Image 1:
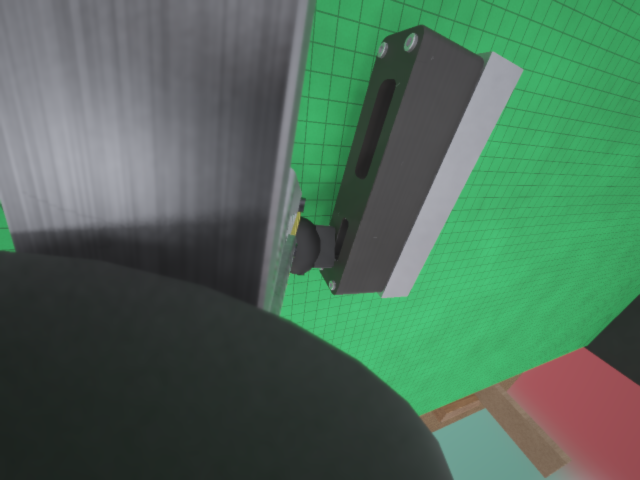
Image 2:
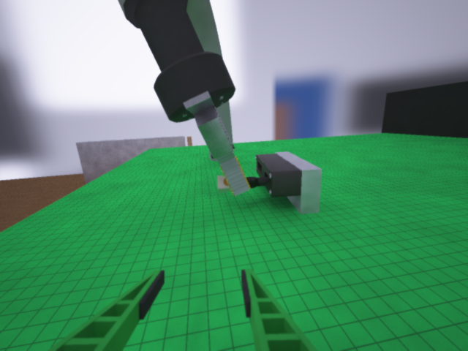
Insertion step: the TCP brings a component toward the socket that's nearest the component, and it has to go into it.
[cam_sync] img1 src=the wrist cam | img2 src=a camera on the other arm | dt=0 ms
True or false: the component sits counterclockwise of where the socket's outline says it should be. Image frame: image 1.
True.
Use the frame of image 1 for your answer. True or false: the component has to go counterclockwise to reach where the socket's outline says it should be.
False.
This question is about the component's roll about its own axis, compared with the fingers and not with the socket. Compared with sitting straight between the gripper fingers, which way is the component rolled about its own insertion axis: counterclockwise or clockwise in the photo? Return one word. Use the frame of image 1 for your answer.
counterclockwise
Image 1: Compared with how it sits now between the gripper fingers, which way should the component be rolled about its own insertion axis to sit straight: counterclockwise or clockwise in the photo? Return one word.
clockwise
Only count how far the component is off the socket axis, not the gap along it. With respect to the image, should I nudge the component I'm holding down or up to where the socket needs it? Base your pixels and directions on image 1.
up
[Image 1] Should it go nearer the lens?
Yes
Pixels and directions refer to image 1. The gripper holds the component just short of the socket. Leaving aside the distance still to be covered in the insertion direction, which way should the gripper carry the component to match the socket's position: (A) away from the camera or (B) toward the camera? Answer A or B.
B
